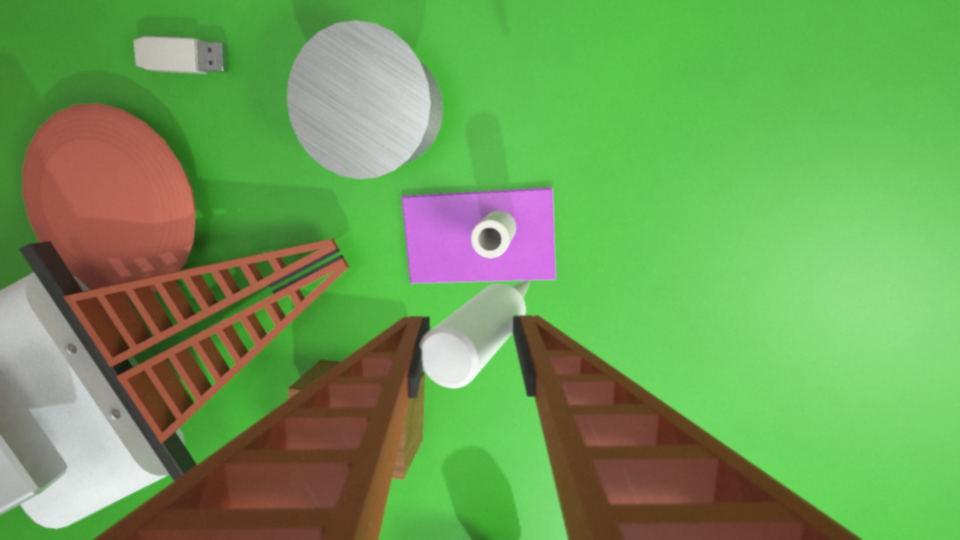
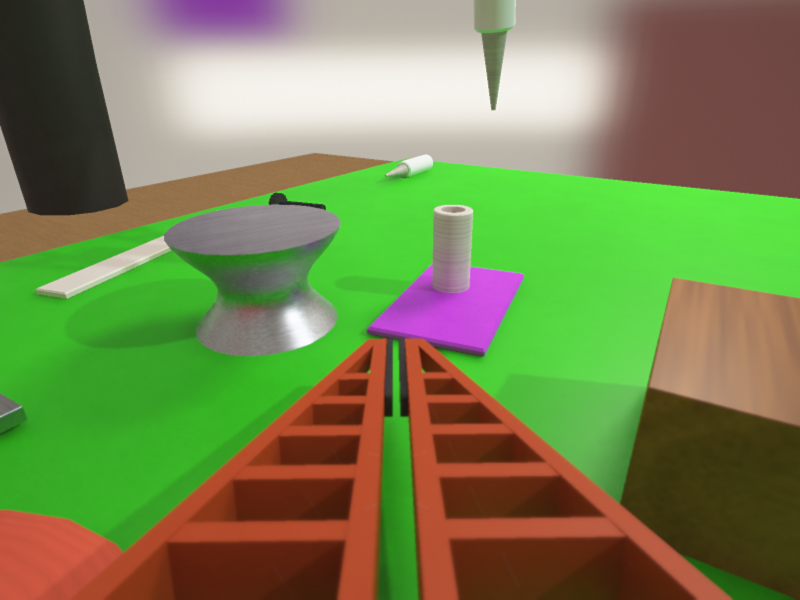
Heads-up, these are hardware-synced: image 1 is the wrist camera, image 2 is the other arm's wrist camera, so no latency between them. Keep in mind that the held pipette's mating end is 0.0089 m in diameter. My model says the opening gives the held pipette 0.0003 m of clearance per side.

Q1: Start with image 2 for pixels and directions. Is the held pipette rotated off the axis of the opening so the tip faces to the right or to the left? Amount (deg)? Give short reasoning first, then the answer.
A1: Tip at [493, 110]
30 mm back along its center line: [494, 17]
If it were straight, that would be at [499, 16]
The difference has a component of 5.4 px to the left
At about 3.0 px/mm, that's 5.4 / 3.0 = 1.8 mm
Its back end leans asin(1.8 / 30) = 3° that way, so its tip points to the right
So: 3° right
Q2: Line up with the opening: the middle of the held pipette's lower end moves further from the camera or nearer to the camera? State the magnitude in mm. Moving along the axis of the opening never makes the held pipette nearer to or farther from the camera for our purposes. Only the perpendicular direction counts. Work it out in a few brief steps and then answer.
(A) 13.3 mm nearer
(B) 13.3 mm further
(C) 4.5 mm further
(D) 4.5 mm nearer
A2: Image 2: tip at [493, 110], opening at [453, 209]
Image 1: tip at [527, 283], opening at [489, 239]
Let g be the gap along the axis, d the offset away from image 2's camera, and s the offset to the right in image 2
s ≈ 13.0 mm
In image 2 it looks 36.3 mm out along the axis: 0.97 g + 0.26 d - 0.01 s = 36.3
In image 1 it looks 3.7 mm out along the axis: 0.22 g - 0.81 d + 0.54 s = 3.7
Solving: g = 34.0 mm, d = 13.3 mm
So: A
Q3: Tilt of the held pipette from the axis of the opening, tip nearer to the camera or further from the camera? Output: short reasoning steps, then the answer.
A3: If it were straight, the held pipette would be seen about 86° from end-on
It's seen about 75° from end-on
Its back end leans 86 - 75 = 11° nearer to the camera, so its tip points further from the camera
So: further
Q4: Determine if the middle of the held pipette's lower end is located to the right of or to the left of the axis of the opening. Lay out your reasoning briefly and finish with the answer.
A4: Tip at [493, 110], opening at [453, 209]
Gap along the axis ≈ 34.0 mm
Pushed straight in, it lands at [487, 201]
Its miss has a component of 34.0 px to the right
Scale that way ≈ 2.61 px/mm
Offset = 34.0 / 2.61 = 13.0 mm
So: right
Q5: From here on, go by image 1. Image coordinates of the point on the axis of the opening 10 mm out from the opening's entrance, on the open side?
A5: [486, 243]
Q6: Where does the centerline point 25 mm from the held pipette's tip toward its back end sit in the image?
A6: [503, 305]
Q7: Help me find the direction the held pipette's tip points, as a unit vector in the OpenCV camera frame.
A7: [0.35, -0.23, 0.91]
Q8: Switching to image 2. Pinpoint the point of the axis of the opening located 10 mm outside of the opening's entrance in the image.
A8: [454, 182]
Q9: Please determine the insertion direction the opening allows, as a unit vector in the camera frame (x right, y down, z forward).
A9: [0.01, 0.91, 0.42]
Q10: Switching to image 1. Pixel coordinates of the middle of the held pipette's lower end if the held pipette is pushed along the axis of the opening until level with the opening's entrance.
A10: [533, 260]
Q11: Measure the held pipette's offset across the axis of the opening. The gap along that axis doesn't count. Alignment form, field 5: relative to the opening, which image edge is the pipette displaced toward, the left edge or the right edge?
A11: Right edge
